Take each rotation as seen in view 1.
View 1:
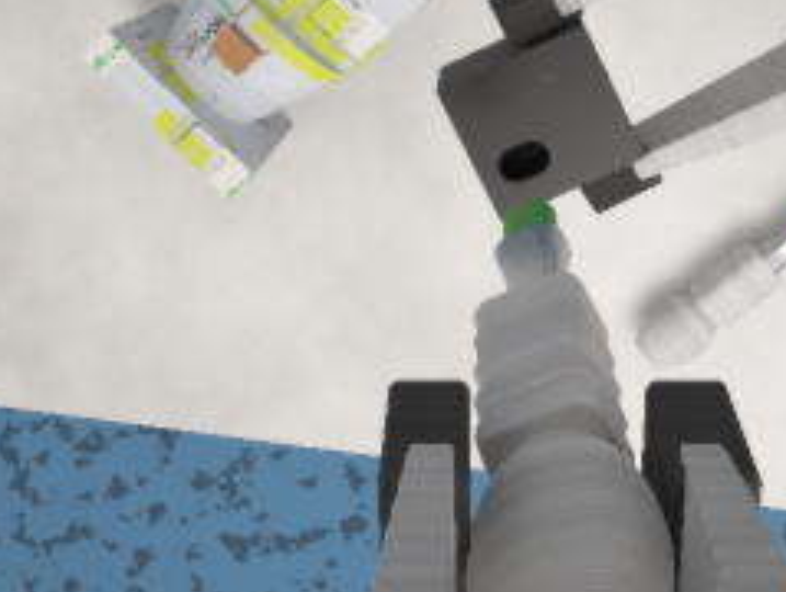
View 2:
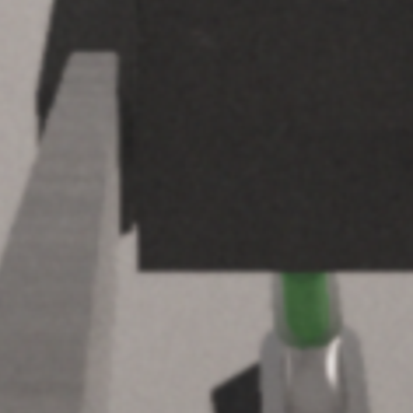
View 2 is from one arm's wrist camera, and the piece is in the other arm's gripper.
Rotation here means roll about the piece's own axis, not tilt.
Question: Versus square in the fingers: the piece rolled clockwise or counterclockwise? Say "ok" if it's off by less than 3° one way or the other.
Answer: counterclockwise
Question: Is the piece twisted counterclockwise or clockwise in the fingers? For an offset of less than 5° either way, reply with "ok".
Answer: counterclockwise
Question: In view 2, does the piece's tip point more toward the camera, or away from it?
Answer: toward
